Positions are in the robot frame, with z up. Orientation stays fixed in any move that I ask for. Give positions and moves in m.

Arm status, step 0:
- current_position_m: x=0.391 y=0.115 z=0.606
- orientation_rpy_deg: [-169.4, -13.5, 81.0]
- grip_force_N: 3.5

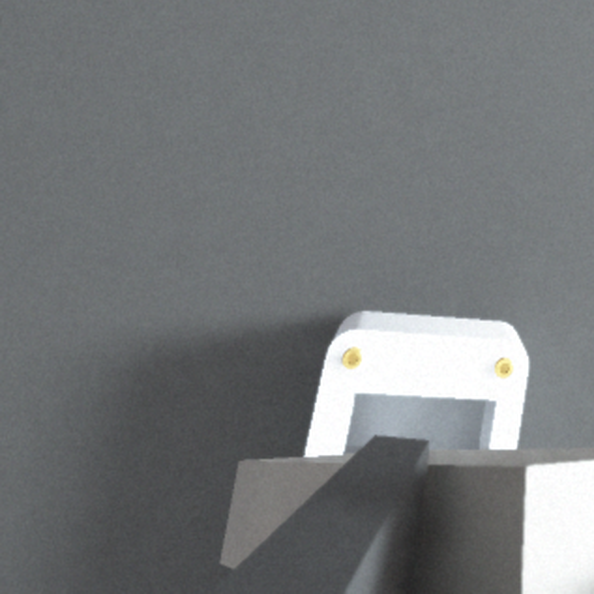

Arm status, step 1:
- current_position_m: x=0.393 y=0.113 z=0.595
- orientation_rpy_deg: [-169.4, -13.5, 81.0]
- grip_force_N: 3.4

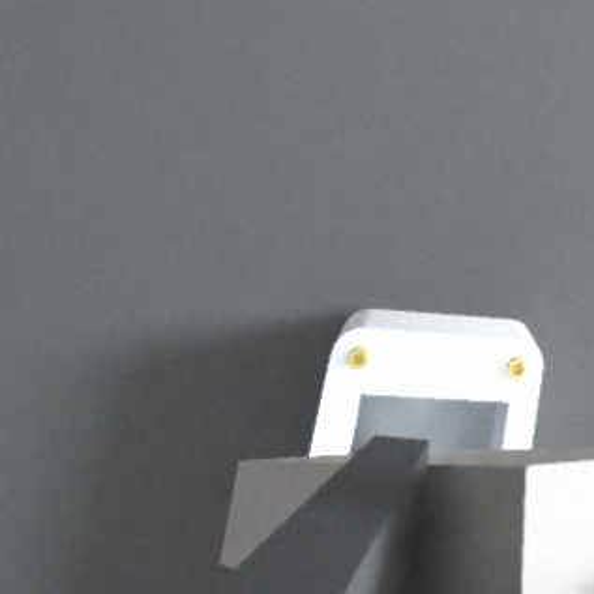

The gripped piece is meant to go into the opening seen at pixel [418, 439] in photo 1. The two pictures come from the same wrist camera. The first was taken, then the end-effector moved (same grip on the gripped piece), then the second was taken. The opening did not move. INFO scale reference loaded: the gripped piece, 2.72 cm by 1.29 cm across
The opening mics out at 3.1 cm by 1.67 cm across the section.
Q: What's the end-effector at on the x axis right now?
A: 0.393 m

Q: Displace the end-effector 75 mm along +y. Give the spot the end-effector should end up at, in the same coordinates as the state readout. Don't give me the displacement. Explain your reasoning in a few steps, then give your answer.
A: Now at x=0.393 y=0.113 z=0.595
Move by x=0.000 y=0.075 z=0.000
x: 0.393 + 0.000 = 0.393
y: 0.113 + 0.075 = 0.188
z: 0.595 + 0.000 = 0.595
Answer: x=0.393 y=0.188 z=0.595
